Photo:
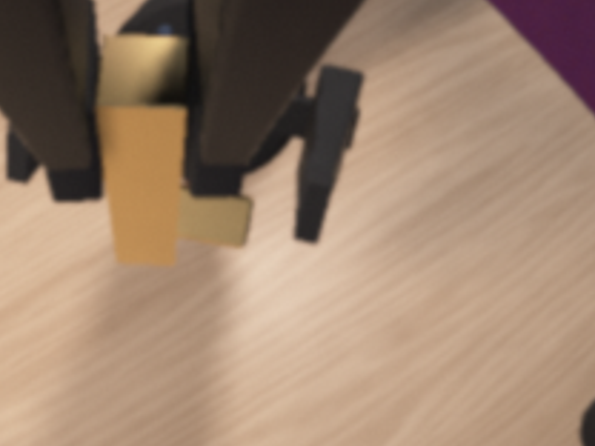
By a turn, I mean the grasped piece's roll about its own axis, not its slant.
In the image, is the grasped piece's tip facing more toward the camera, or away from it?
Away
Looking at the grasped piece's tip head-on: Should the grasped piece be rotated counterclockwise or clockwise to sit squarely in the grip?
Clockwise
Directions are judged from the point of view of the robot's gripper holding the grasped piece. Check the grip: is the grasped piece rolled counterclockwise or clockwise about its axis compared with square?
Clockwise
